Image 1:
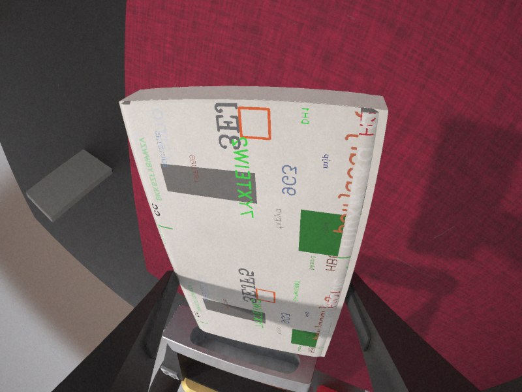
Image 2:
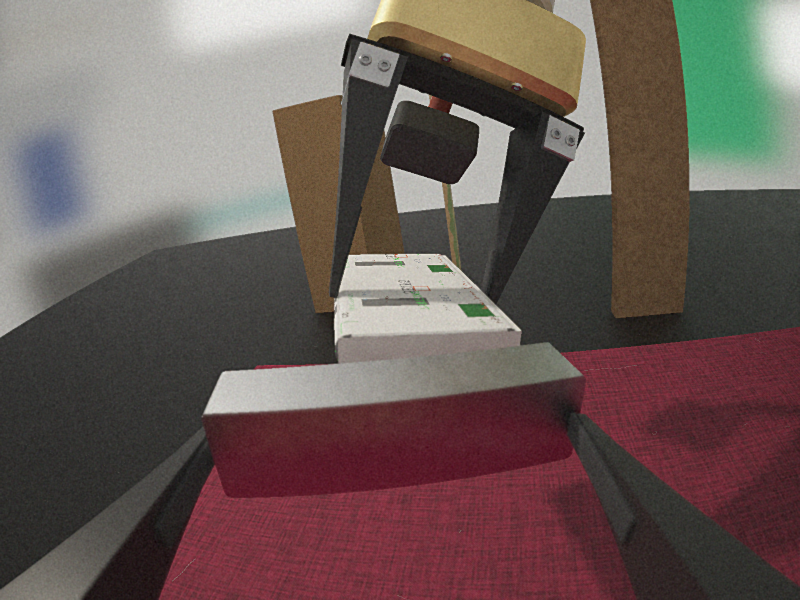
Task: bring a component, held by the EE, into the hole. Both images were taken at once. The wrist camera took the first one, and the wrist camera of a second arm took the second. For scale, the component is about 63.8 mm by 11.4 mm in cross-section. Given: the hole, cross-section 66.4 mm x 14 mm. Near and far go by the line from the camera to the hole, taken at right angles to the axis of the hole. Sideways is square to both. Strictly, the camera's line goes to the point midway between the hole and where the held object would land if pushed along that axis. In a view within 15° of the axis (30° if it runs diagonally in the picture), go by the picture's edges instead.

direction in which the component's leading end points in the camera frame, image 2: [0.13, 0.31, -0.94]
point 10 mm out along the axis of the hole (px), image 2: (401, 374)
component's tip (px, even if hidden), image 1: (261, 336)
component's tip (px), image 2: (431, 347)
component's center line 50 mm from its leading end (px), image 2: (408, 299)
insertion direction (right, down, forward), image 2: [0.13, 0.31, -0.94]
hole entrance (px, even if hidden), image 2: (406, 391)
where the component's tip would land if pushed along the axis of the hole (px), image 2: (450, 387)
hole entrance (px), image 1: (242, 349)
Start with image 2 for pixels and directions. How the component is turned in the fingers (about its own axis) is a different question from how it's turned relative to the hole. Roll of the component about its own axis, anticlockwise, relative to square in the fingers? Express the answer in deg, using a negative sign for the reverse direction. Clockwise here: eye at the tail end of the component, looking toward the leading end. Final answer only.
-17
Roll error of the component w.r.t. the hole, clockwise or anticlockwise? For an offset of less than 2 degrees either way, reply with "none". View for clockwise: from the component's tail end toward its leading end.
anticlockwise
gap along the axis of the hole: 26.6 mm
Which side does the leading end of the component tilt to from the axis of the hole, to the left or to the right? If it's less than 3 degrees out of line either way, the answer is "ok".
ok
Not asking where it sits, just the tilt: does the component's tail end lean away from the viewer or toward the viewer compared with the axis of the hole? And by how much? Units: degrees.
0 degrees
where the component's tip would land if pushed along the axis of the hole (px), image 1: (263, 355)
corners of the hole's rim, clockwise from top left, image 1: (196, 322), (301, 353), (295, 375), (186, 341)
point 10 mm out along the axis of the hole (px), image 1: (240, 342)
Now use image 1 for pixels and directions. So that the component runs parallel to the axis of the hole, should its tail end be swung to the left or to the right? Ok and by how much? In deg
0 degrees
